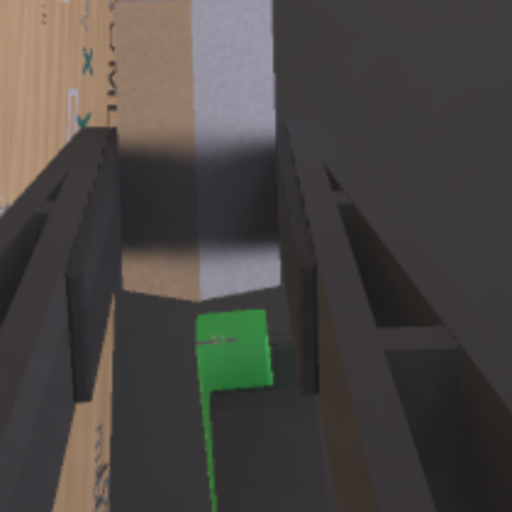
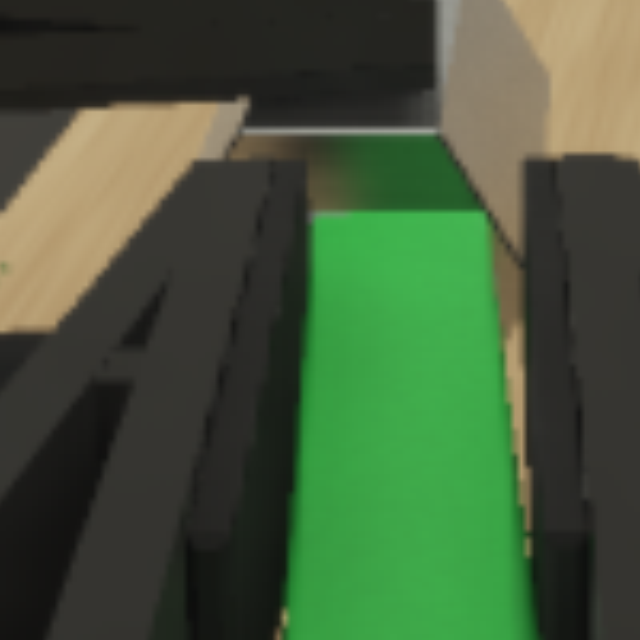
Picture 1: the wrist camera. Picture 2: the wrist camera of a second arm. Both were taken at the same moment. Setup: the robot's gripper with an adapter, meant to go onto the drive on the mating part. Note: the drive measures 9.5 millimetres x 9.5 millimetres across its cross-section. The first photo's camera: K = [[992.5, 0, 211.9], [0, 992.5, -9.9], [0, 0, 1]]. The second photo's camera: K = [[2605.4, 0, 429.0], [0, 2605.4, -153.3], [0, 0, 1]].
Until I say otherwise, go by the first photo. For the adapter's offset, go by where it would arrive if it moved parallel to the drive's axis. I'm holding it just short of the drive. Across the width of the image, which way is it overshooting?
To the left.

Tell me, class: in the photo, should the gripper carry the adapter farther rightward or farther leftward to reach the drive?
It should carry it farther rightward.

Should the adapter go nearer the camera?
No

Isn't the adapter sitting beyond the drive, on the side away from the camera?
No

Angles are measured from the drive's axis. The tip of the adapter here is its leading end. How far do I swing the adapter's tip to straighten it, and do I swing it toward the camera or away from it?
5°, away from the camera

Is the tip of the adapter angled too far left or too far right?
Too far left
